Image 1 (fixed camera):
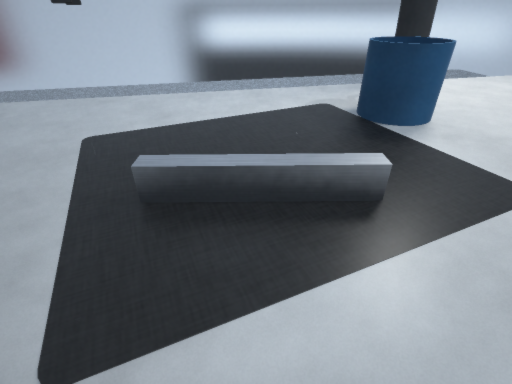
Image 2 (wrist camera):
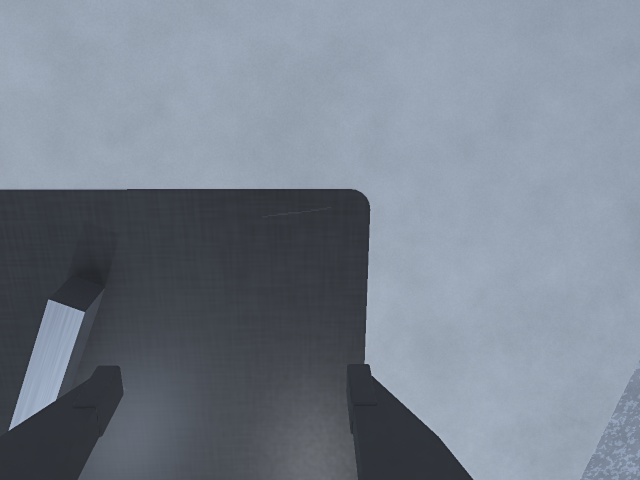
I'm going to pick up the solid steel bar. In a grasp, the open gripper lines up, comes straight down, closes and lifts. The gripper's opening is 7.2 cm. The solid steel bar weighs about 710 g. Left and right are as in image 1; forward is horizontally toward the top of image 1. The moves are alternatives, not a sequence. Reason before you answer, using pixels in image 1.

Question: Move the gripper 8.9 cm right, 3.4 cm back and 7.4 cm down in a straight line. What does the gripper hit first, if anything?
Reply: Path of the gripper's tip: [69, 4] to [191, 115]
Height above the table: 12.1 cm to 4.7 cm
Nothing is in the way.
Answer: Nothing

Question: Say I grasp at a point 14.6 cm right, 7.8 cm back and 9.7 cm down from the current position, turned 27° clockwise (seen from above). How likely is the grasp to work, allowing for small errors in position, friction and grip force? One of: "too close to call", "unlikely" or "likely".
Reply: Open fingertips: [263, 194] and [267, 145]
Their height above the table: 2.4 cm
Way in: clear.
The fingers overlap it by 0.6 cm from their tips.
Width at the pads: 1.8 cm
Once gripped, the pads press on it head-on.
Weight: about 710 g
Center of mass: [261, 177], 0.3 cm horizontally from the middle of where it's gripped
The pads can hold that.
Answer: likely

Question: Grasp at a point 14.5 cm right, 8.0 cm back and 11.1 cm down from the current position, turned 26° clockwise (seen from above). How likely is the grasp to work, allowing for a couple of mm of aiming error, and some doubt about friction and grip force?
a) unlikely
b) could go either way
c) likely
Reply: Open fingertips: [263, 214] and [264, 161]
Their height above the table: 1.1 cm
Way in: clear.
The fingers overlap it by 1.9 cm from their tips.
Width at the pads: 1.8 cm
Once gripped, the pads press on it head-on.
Weight: about 710 g
Center of mass: [261, 177], 0.2 cm horizontally from the middle of where it's gripped
The pads can hold that.
Answer: c

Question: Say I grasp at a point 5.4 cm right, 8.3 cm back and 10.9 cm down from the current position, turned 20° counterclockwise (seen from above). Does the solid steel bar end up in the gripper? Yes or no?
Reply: Open fingertips: [115, 168] and [160, 205]
Their height above the table: 1.2 cm
Way in: clear.
The fingers overlap it by 1.7 cm from their tips.
They meet a corner or a slope.
That's too steep for friction to hold.
Answer: No

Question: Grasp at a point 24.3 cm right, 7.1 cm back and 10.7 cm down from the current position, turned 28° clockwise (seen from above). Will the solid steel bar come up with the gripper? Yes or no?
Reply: Open fingertips: [415, 200] and [382, 152]
Their height above the table: 1.4 cm
Way in: clear.
Between the pads: nothing. They close 0.7 cm to the side of it.
Answer: No

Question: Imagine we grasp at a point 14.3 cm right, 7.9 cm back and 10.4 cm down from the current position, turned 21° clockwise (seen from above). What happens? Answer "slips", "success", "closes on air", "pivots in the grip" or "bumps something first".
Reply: Open fingertips: [258, 154] and [265, 205]
Their height above the table: 1.7 cm
Way in: clear.
The fingers overlap it by 1.2 cm from their tips.
Width at the pads: 1.8 cm
Once gripped, the pads press on it head-on.
Weight: about 710 g
Center of mass: [261, 177], 0.0 cm horizontally from the middle of where it's gripped
The pads can hold that.
Answer: success
